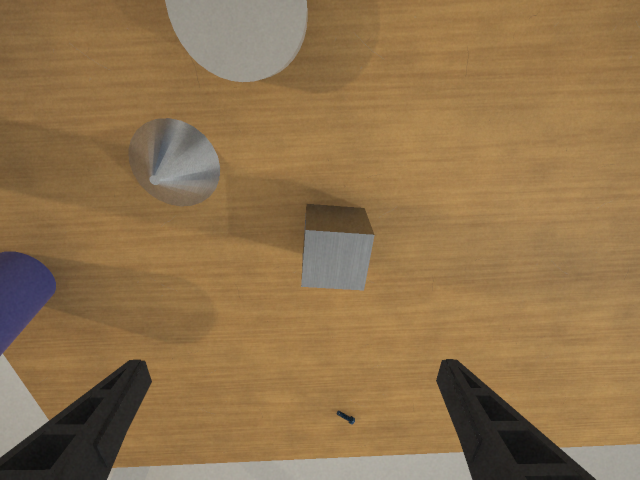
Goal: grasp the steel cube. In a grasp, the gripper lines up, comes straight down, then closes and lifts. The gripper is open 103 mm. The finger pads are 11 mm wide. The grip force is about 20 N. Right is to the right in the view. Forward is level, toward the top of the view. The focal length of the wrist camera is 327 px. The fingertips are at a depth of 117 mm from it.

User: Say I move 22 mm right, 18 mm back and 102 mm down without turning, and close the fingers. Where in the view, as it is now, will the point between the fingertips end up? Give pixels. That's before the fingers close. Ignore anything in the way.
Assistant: (336, 261)

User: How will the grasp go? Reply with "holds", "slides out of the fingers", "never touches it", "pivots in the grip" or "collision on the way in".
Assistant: never touches it

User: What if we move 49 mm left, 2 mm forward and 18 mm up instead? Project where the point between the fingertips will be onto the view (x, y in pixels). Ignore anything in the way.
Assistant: (131, 418)

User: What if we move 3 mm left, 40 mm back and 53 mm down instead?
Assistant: (296, 341)

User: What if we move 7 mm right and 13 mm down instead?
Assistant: (314, 341)

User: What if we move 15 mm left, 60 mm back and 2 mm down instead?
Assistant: (267, 458)

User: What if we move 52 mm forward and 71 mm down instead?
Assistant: (298, 170)

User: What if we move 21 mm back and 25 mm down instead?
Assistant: (299, 357)

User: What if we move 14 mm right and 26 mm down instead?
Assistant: (331, 319)

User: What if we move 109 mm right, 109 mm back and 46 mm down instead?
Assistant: (474, 425)
